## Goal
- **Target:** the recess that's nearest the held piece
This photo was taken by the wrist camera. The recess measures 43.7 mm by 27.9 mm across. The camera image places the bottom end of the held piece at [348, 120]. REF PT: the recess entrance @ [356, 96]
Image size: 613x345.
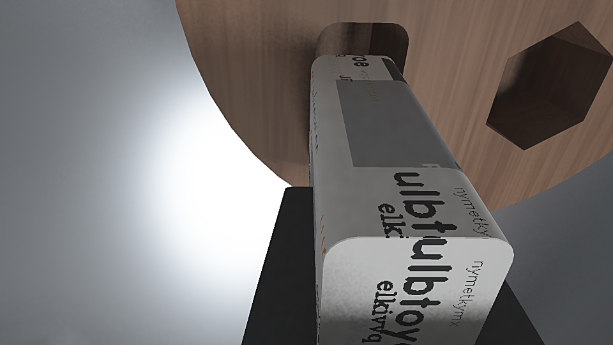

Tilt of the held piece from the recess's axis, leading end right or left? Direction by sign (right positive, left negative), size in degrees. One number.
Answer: 9
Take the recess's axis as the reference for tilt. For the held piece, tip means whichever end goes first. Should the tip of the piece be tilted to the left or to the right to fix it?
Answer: The tip should be tilted to the left.
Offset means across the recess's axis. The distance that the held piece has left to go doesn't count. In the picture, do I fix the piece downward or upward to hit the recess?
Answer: Fix it upward in the picture.
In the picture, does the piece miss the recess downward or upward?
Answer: It misses downward in the picture.
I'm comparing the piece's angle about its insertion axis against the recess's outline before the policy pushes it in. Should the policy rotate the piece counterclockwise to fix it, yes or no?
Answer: No.
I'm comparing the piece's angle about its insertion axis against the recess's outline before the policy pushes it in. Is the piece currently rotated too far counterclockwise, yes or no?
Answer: Yes.
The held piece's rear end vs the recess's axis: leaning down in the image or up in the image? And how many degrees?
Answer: 0°
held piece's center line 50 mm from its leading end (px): [374, 232]
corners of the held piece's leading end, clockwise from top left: [311, 54], [397, 55], [379, 173], [308, 173]
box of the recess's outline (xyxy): [309, 22, 412, 158]
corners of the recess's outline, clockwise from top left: [317, 22], [412, 23], [387, 154], [309, 158]
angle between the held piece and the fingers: 12°
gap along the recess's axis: 5.4 mm
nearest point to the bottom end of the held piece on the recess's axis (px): [361, 103]
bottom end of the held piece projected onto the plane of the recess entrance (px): [344, 112]
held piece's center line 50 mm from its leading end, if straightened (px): [415, 229]
